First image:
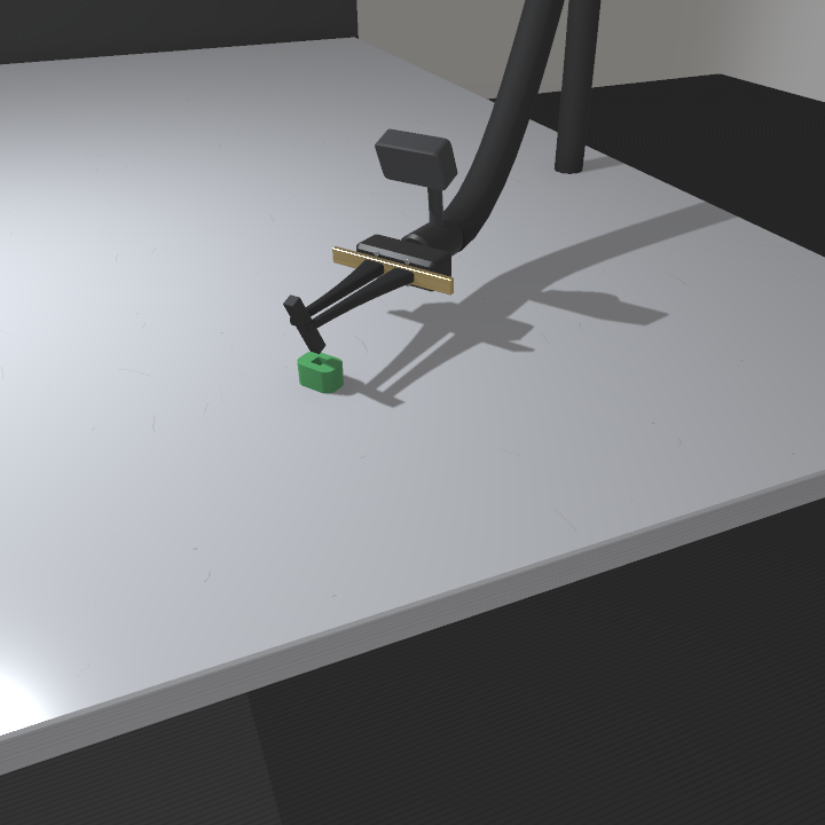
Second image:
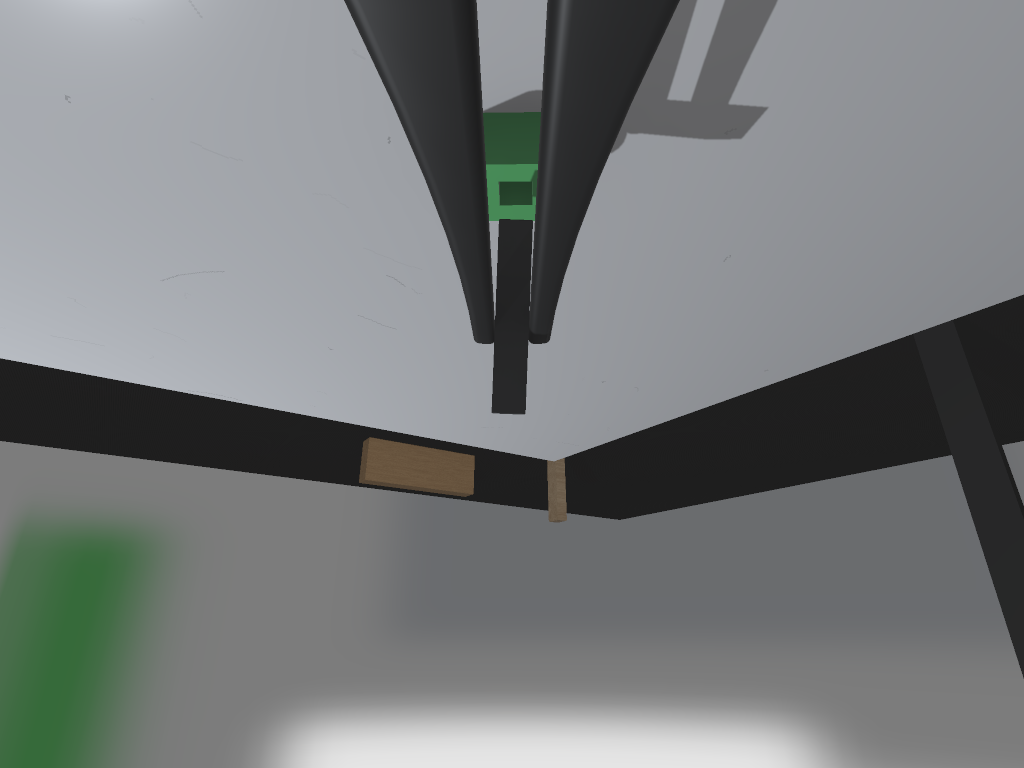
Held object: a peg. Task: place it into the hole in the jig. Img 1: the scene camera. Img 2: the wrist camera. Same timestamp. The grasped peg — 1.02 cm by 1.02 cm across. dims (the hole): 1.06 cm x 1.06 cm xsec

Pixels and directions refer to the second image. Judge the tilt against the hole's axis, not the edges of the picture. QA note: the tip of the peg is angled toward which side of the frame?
Right
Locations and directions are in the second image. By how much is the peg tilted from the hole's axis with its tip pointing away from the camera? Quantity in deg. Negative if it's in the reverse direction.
-23.5
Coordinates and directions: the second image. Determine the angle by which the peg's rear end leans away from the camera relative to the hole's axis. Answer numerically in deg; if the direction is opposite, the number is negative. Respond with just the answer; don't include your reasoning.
+23.5
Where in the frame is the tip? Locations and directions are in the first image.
(318, 348)
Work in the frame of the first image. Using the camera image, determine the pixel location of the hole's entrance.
(319, 361)
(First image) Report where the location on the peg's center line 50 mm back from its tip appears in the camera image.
(295, 307)
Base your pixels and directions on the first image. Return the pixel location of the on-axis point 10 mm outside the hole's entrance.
(318, 350)
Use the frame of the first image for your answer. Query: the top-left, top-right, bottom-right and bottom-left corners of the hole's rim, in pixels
(310, 362), (318, 356), (328, 360), (320, 365)
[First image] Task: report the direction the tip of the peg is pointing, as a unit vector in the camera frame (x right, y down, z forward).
[0.26, 0.58, 0.77]
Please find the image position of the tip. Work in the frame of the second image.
(516, 223)
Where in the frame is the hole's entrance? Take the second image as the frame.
(515, 193)
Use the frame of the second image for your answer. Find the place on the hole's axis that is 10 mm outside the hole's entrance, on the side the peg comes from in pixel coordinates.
(516, 218)
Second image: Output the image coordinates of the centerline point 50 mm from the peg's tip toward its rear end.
(509, 385)
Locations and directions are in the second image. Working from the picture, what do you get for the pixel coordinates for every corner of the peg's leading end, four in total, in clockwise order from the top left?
(498, 218), (533, 219), (532, 229), (499, 227)
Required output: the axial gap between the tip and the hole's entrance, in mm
12 mm
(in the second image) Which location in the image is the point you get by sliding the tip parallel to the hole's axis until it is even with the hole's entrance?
(515, 193)
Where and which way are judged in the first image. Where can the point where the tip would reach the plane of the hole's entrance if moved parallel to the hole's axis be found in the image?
(319, 360)
